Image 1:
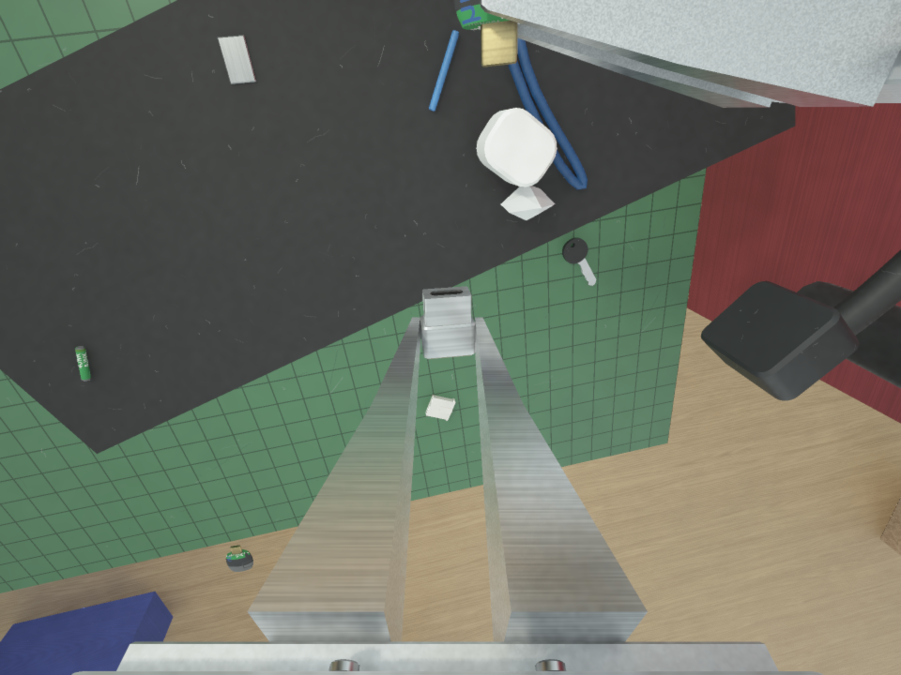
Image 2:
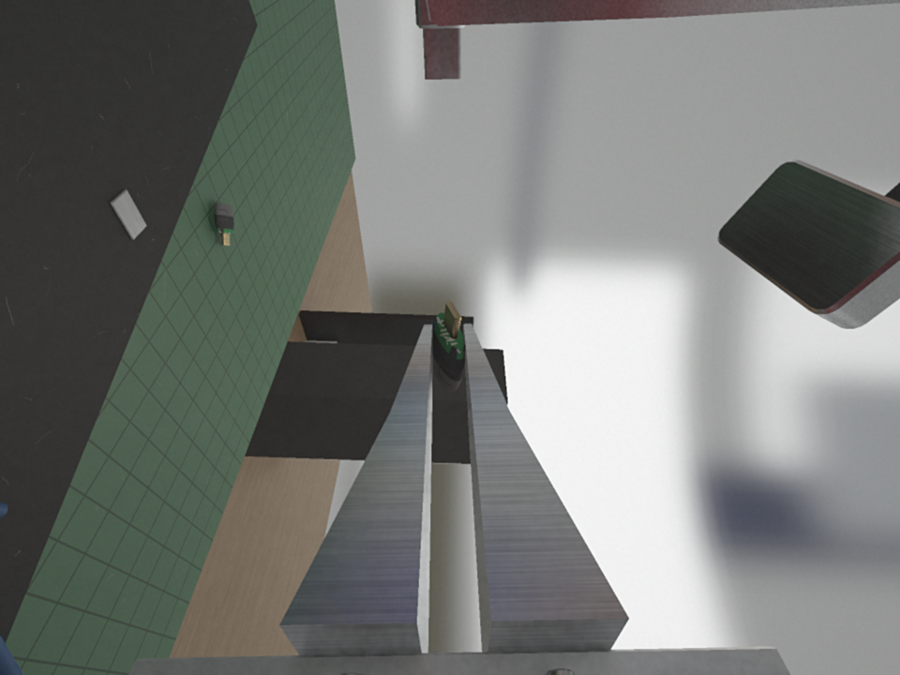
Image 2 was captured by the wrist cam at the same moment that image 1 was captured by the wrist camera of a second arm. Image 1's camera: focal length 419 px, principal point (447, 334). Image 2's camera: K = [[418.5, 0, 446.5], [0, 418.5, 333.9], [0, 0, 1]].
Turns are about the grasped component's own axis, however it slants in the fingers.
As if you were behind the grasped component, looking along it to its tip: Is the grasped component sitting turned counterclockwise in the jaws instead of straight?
no
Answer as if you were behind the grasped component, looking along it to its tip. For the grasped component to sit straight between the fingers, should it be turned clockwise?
no
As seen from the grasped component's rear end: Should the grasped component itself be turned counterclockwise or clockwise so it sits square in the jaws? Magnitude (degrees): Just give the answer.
counterclockwise, 21°
